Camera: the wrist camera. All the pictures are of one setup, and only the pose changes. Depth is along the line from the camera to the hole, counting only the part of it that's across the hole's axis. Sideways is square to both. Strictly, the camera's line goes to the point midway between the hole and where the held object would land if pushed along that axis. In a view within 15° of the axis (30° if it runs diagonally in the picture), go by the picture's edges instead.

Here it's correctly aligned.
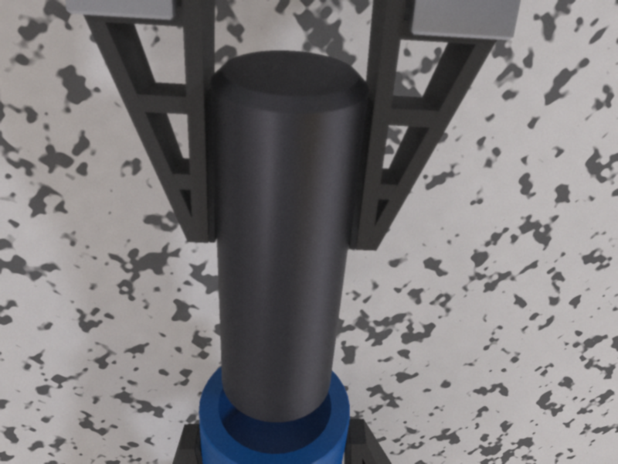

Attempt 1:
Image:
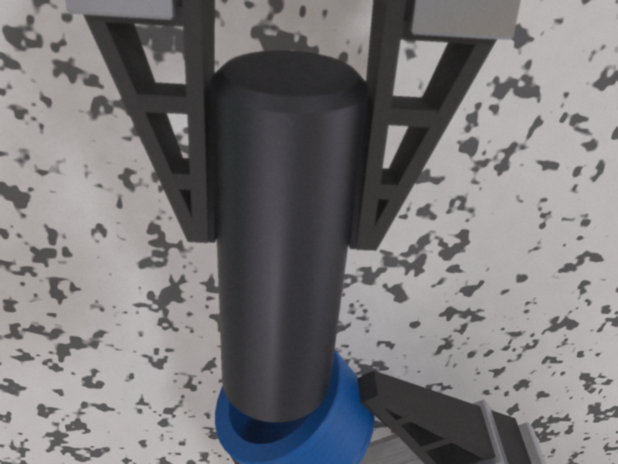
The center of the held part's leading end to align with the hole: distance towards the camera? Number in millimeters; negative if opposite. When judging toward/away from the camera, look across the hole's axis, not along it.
-6.9
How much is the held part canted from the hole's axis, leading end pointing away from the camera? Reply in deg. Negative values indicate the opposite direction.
+16

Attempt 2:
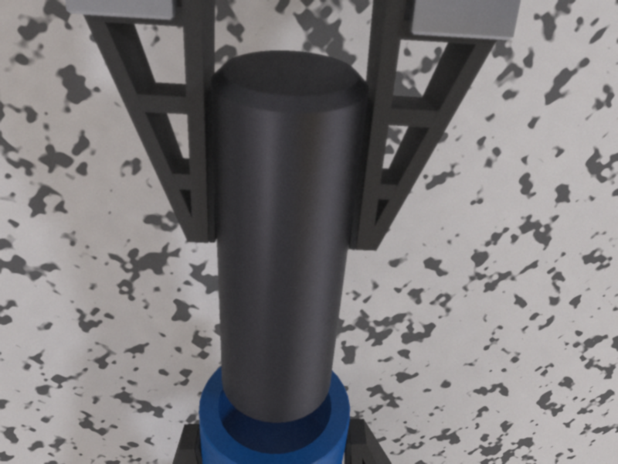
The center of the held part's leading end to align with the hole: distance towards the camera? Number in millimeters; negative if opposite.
0.0
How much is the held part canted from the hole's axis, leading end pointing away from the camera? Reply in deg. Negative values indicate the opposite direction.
0
